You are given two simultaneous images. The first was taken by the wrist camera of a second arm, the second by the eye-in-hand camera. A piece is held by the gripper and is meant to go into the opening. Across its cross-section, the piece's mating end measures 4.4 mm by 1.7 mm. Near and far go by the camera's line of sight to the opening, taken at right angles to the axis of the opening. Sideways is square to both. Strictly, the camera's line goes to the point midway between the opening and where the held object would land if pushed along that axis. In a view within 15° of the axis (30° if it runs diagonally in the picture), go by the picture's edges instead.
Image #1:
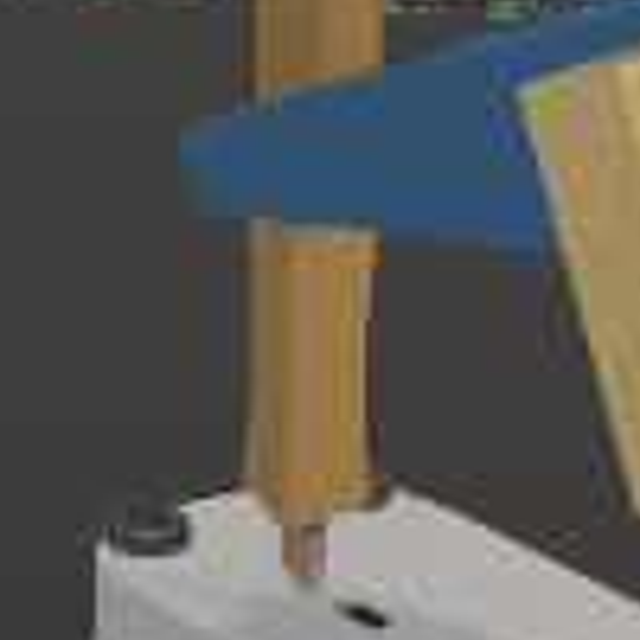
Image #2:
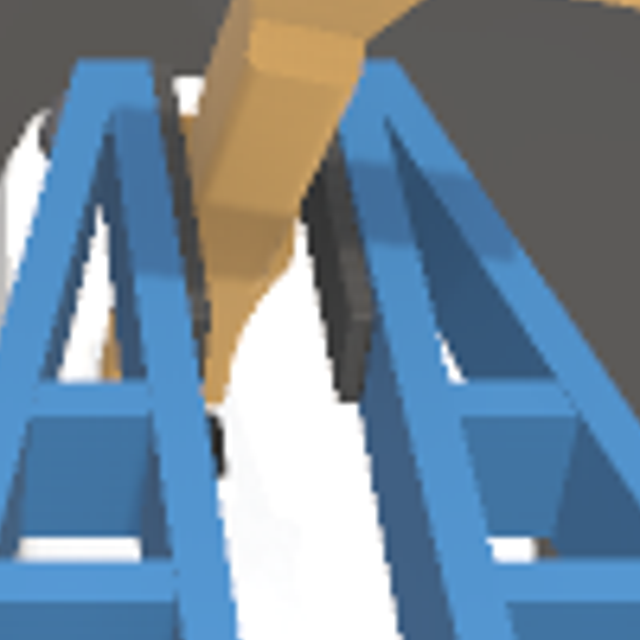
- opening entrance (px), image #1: (365, 615)
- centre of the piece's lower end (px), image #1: (303, 577)
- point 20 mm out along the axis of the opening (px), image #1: (383, 350)
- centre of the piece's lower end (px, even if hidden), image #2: (155, 373)
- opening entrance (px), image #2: (204, 444)
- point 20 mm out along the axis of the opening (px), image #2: (318, 281)
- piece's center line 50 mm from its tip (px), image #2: (286, 50)
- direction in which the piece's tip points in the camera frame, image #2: [0.00, 0.33, 0.94]
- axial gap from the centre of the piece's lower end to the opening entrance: 2.7 mm
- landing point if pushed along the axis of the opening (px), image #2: (142, 393)
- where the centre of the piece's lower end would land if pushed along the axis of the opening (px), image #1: (301, 611)

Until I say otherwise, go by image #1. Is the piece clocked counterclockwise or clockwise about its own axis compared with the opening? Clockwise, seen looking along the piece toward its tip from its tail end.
clockwise

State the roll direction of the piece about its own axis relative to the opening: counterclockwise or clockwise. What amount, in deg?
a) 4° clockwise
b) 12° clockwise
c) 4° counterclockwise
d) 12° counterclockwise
b

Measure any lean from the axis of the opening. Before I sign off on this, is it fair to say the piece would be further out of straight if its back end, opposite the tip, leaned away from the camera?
No

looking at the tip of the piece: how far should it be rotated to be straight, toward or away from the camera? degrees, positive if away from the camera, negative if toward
-15°

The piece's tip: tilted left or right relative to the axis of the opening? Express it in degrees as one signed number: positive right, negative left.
+1

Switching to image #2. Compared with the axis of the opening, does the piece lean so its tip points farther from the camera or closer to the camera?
farther

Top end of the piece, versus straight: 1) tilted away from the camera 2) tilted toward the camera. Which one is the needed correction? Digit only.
1
